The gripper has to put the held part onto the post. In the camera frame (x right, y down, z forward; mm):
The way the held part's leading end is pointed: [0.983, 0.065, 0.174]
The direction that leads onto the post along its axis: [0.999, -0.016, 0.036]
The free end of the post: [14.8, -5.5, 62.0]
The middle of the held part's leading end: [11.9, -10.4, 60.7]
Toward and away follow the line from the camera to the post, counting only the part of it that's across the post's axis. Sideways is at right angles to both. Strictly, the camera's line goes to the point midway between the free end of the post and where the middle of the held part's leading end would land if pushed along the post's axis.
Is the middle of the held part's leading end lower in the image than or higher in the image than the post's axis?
higher

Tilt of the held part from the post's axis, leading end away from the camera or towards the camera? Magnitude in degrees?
away, 7.3°

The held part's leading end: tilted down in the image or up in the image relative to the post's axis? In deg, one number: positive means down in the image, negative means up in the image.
5.6

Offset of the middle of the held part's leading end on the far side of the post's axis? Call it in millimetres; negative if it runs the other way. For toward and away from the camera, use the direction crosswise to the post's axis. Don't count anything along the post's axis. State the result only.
-0.6
